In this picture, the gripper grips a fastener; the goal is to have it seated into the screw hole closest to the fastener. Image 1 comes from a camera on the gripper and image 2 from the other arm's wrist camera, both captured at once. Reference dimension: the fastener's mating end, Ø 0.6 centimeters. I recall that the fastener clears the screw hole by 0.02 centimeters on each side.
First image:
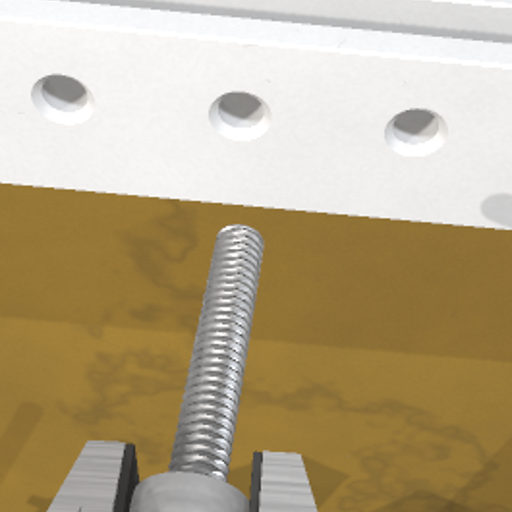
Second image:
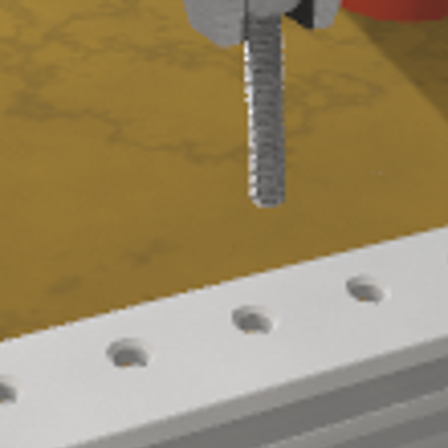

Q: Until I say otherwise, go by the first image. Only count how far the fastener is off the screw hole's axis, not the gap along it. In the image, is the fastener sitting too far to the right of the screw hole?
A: Yes
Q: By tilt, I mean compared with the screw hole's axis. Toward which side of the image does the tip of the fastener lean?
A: Right
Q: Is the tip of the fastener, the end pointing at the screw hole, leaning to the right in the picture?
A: Yes
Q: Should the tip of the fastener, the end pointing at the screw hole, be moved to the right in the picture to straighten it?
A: No
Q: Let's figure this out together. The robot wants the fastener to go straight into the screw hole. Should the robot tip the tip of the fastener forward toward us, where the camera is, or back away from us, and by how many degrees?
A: Forward toward us, 2.6 degrees.
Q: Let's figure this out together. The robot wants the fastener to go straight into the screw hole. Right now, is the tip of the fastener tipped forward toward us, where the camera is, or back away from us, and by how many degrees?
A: Back away from us, 2.6 degrees.
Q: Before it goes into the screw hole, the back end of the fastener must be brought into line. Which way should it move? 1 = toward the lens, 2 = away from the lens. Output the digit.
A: 2
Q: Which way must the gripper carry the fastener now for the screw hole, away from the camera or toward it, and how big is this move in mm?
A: Away from the camera, 1.4 mm.
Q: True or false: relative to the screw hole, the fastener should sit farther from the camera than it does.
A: True
